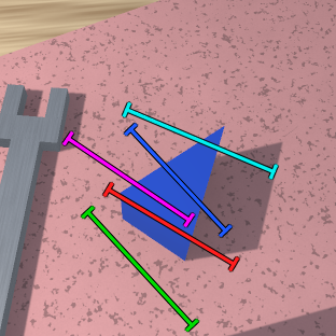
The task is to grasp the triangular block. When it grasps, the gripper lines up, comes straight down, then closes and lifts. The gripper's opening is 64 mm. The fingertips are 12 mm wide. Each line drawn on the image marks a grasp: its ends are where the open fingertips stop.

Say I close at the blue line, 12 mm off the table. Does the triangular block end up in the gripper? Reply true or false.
true
